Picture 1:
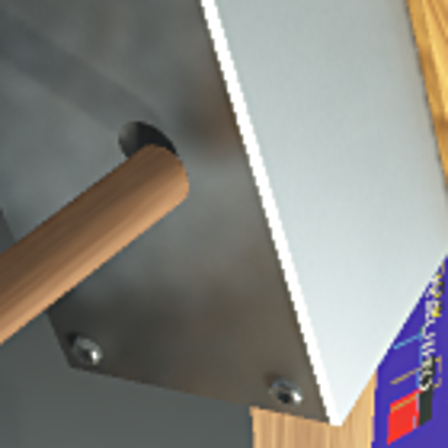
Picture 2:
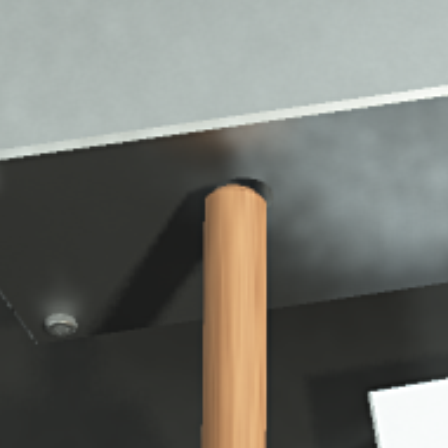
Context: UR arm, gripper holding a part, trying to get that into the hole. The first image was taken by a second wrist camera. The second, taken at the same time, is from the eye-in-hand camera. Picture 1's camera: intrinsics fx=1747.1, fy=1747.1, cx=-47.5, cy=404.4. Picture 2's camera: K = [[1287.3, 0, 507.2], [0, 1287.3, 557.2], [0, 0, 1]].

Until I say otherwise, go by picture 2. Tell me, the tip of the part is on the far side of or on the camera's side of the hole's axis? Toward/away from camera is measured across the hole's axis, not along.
Camera's side
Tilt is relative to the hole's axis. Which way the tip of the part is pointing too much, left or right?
It points too much to the right.
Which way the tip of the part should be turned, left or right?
It should be turned to the left.
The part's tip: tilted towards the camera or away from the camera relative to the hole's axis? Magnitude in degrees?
11 degrees towards
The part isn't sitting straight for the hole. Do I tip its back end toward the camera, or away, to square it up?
Toward
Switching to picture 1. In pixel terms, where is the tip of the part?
(169, 168)
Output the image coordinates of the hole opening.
(147, 148)
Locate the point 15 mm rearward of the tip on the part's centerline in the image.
(75, 240)
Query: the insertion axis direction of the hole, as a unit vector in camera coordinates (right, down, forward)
[0.54, -0.70, 0.46]
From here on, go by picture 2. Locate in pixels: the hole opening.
(242, 197)
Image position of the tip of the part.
(235, 194)
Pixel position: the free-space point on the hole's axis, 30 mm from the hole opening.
(267, 412)
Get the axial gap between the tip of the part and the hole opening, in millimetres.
3
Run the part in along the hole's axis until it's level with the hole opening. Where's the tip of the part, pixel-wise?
(233, 174)
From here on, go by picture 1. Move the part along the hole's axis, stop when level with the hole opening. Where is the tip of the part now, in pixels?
(182, 151)
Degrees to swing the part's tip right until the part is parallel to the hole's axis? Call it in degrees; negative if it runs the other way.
-13
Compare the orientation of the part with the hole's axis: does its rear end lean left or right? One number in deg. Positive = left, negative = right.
+13
